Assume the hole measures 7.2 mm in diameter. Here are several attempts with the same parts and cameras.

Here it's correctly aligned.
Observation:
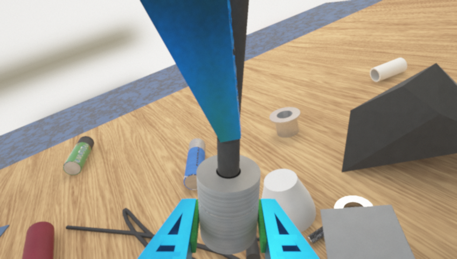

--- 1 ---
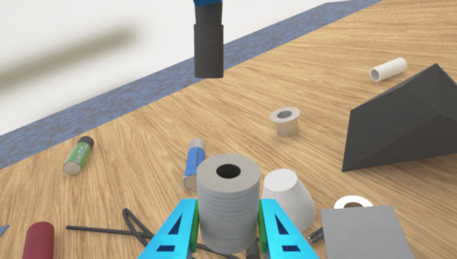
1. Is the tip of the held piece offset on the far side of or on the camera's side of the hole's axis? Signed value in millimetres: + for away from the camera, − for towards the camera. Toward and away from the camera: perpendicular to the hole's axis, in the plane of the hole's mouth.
-6.1
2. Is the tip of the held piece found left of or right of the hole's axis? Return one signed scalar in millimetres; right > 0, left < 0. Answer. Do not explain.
-4.4
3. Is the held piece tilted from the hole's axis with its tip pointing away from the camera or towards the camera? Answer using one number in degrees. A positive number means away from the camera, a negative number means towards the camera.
-15
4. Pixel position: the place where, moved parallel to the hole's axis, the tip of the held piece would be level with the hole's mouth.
(212, 185)
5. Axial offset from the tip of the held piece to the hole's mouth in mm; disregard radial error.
29.3 mm

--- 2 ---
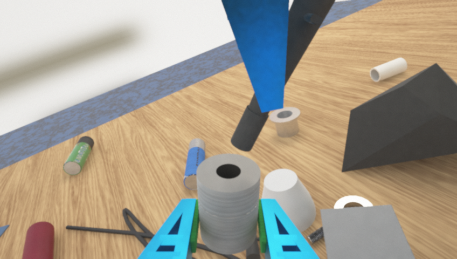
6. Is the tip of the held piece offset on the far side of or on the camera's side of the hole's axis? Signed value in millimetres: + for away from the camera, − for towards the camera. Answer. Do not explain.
+0.2
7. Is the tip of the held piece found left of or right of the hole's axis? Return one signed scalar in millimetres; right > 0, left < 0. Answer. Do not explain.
+3.3
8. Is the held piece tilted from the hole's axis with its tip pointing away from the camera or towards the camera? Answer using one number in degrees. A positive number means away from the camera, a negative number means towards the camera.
-4
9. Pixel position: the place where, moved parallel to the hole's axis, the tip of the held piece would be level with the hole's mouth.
(240, 170)
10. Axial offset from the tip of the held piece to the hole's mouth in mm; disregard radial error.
8.6 mm

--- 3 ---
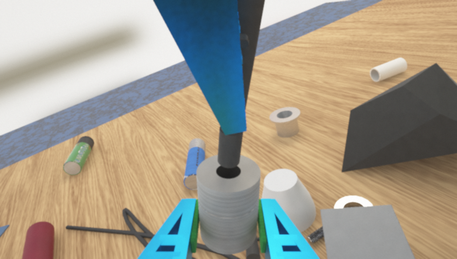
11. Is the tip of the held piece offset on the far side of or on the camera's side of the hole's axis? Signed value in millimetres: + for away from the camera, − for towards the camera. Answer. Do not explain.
+0.2
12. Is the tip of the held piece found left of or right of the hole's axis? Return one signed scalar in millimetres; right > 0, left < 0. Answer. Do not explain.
0.0
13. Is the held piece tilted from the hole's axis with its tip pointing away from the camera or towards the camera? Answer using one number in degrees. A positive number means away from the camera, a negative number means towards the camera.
+5
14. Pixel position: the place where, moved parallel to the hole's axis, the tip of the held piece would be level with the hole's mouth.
(228, 170)
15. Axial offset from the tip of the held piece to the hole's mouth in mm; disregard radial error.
3.3 mm

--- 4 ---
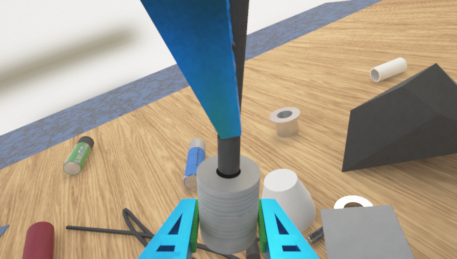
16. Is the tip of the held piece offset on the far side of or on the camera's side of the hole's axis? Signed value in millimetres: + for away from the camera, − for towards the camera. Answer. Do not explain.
+0.1
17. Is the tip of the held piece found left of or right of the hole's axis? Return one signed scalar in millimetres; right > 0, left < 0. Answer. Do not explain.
+0.1
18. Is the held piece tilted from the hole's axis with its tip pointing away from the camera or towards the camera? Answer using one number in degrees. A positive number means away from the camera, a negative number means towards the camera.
0
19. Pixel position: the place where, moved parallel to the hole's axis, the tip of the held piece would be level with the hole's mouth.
(228, 170)
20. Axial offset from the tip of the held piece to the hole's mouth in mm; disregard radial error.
0.9 mm

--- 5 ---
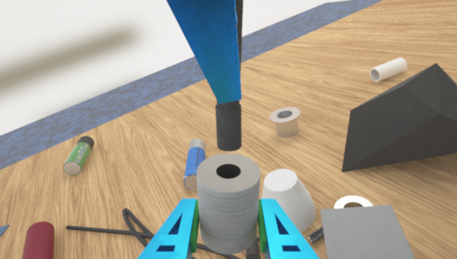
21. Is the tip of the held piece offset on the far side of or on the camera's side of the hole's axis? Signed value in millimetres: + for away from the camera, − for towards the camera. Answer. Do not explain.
-4.1
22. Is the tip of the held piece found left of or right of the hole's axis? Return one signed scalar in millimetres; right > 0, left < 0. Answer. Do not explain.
+0.2
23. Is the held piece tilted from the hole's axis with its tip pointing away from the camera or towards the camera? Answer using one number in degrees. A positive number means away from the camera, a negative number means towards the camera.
-7
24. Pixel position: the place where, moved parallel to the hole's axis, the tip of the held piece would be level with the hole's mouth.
(229, 180)
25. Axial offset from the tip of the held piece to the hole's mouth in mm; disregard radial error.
10.7 mm
